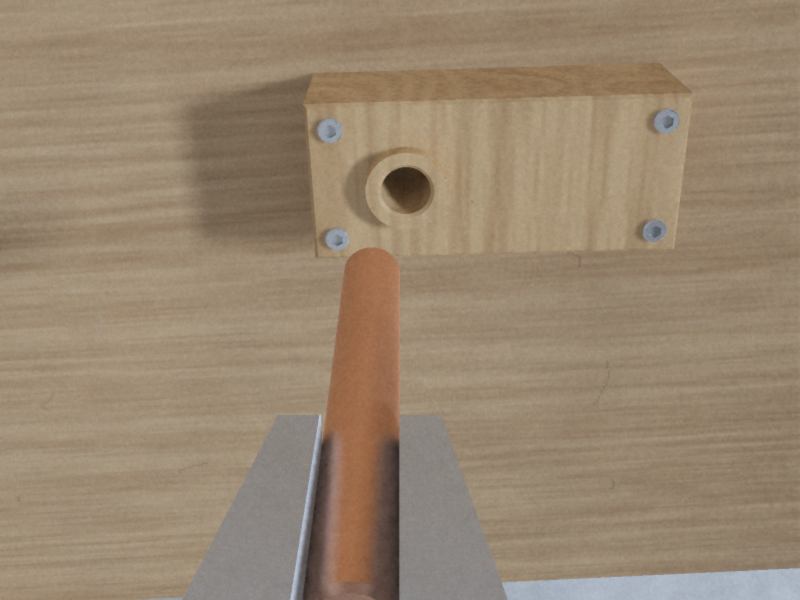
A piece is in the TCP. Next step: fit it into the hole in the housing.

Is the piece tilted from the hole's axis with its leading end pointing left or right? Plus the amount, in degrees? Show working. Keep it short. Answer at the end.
Leading end at [372, 270]
50 mm back along its center line: [361, 437]
If it were straight, that would be at [361, 438]
The difference has a component of 0.3 px left
At about 7.72 px/mm, that's 0.3 / 7.72 = 0.0 mm
Its rear end leans asin(0.0 / 50) = 0° that way
Final answer: 0°
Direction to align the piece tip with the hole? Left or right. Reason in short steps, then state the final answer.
Leading end at [372, 270], hole at [406, 191]
Gap along the axis ≈ 40.3 mm
Pushed straight in, it lands at [377, 190]
Its miss has a component of 29.0 px left
Scale that way ≈ 4.58 px/mm
Offset = 29.0 / 4.58 = 6.3 mm
Final answer: right
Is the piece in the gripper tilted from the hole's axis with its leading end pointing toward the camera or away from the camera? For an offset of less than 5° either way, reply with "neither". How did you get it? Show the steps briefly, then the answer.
If it were straight, the piece would be seen about 26° from end-on
It's seen about 26° from end-on
Its rear end leans 26 - 26 = 0°
Final answer: neither
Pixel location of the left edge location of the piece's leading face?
[348, 270]
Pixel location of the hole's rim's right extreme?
[431, 192]
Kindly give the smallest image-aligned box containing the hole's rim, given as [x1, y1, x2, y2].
[381, 168, 430, 215]
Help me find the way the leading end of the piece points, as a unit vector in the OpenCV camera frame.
[0.00, -0.46, 0.89]
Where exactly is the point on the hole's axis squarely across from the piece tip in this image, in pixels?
[407, 272]
